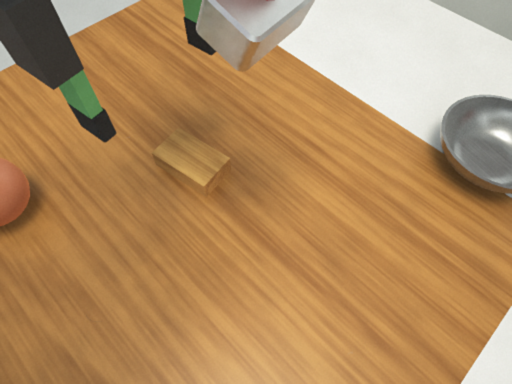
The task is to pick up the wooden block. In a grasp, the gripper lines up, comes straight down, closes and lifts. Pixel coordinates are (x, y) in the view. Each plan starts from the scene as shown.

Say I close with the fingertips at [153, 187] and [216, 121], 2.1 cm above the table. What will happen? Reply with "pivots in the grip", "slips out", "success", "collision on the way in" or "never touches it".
never touches it

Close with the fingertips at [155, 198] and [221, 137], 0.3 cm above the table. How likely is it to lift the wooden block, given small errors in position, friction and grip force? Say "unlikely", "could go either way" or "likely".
likely

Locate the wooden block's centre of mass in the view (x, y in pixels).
[192, 161]

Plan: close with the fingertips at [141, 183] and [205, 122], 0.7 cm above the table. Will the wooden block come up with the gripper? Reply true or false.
true

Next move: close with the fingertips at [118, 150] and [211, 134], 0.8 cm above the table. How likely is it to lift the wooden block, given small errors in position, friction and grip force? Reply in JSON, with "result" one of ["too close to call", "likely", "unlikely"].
{"result": "unlikely"}

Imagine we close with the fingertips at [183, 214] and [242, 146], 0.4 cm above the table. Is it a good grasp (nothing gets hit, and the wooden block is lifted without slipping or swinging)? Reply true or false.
true

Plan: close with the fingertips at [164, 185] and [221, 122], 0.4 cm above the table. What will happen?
It's held firmly, and lifts cleanly.

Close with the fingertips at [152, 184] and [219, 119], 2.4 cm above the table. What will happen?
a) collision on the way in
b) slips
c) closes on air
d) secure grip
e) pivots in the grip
c

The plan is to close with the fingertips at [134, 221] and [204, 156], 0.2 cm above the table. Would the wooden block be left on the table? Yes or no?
Yes

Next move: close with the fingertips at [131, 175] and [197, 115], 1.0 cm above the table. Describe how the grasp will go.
It's held firmly, and lifts cleanly.

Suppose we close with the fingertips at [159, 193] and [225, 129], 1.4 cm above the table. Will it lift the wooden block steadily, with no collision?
Yes.
